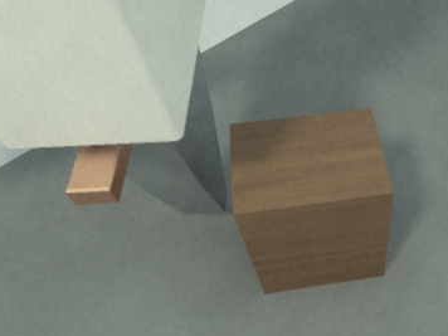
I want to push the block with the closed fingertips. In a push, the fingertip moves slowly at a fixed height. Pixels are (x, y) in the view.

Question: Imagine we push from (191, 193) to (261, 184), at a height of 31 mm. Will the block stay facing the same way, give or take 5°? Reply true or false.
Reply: false
